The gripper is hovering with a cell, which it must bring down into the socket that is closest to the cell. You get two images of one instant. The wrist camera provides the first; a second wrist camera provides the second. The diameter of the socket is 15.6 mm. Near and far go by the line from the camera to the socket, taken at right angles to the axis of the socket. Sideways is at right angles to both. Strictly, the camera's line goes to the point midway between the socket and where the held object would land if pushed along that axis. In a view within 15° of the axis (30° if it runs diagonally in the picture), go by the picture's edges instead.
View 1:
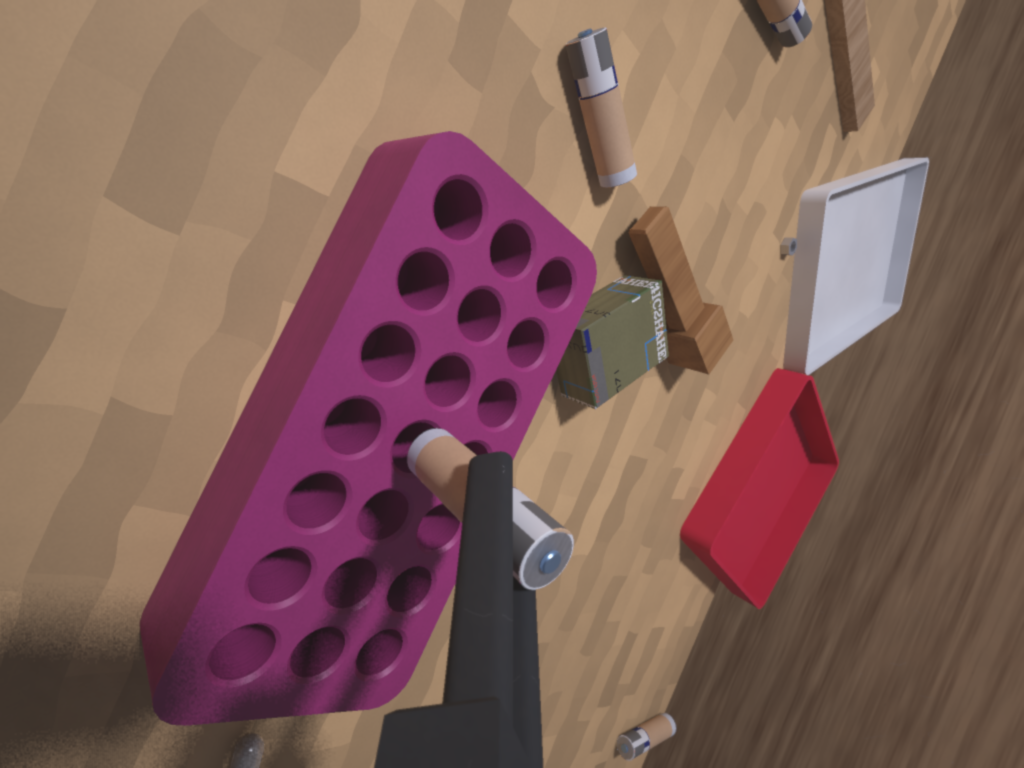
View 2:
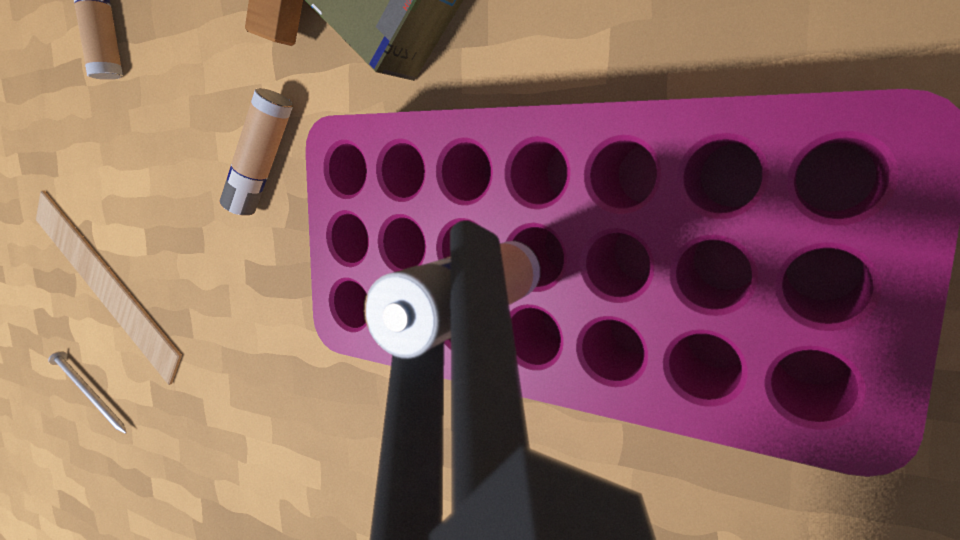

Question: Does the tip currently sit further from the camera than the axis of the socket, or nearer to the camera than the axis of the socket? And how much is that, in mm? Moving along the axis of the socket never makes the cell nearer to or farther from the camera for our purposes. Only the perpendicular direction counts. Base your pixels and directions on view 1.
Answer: nearer, 2.5 mm
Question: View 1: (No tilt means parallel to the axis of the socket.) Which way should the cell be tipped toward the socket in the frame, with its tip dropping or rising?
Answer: dropping
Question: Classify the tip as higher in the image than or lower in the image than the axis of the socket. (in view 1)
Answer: higher
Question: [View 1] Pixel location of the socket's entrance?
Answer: (418, 449)
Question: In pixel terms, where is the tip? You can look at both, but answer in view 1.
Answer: (430, 452)
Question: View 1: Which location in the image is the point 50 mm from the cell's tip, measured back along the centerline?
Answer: (548, 560)
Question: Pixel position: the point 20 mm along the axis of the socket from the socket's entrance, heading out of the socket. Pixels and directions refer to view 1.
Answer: (456, 476)
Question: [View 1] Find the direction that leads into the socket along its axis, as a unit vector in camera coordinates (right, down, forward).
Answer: [-0.62, -0.26, 0.74]
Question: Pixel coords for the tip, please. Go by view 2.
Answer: (512, 270)
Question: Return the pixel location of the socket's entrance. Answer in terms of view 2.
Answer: (533, 257)
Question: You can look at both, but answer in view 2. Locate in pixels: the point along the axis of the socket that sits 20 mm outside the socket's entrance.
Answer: (496, 269)
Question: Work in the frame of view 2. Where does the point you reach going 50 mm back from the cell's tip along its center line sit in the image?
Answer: (398, 316)
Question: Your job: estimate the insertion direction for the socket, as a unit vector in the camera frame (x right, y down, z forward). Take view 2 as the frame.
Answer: [0.50, -0.16, 0.85]
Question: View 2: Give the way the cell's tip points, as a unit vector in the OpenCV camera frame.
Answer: [0.42, -0.15, 0.89]
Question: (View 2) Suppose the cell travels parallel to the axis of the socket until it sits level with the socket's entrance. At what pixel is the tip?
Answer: (527, 265)
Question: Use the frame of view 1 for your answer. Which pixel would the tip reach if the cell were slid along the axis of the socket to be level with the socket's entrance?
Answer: (415, 441)
